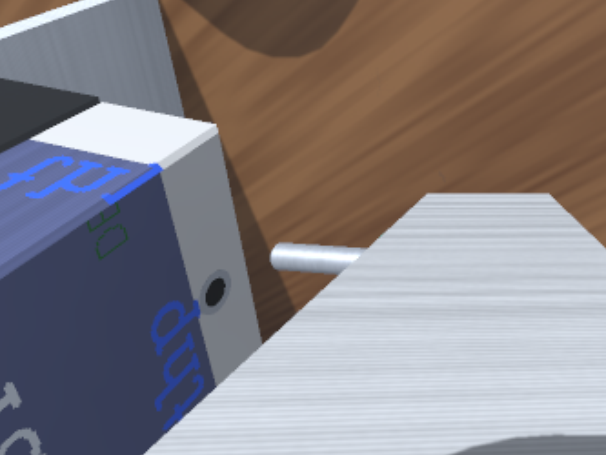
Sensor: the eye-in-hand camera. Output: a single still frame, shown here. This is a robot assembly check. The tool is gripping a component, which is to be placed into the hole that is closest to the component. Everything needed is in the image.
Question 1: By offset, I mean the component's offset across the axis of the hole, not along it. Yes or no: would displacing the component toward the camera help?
No

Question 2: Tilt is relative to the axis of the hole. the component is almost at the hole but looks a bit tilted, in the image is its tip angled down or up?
its tip is angled down.

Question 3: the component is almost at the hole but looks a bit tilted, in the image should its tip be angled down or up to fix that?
its tip should be angled up.

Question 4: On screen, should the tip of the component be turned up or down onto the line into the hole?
up

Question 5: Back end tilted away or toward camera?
toward

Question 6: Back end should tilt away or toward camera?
away

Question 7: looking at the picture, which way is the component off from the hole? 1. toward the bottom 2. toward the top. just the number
2
